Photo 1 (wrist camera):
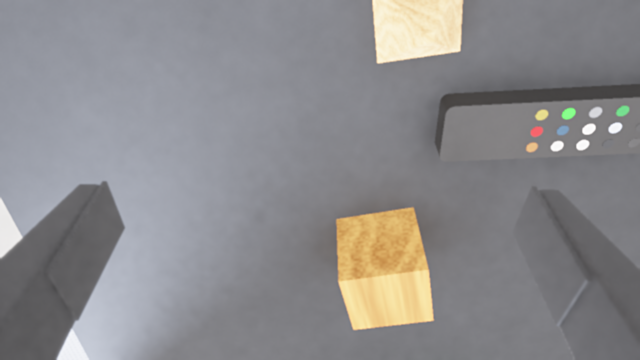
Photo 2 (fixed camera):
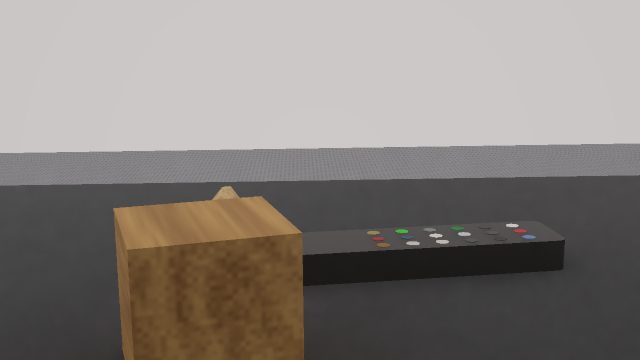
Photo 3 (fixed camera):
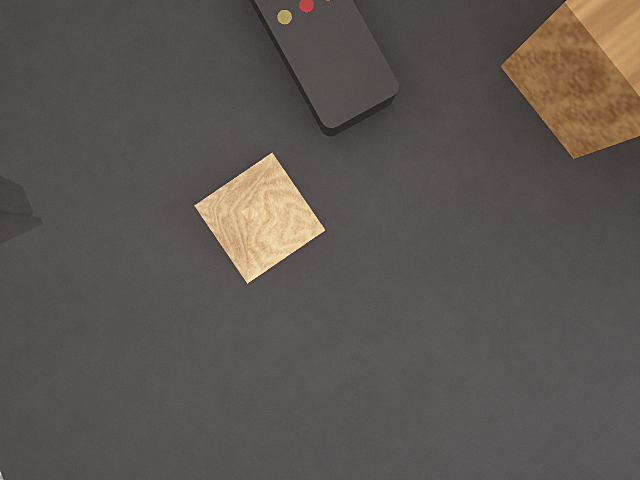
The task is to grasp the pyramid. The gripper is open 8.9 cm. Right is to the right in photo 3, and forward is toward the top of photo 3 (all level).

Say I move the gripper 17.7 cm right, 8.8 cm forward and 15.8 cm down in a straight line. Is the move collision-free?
No
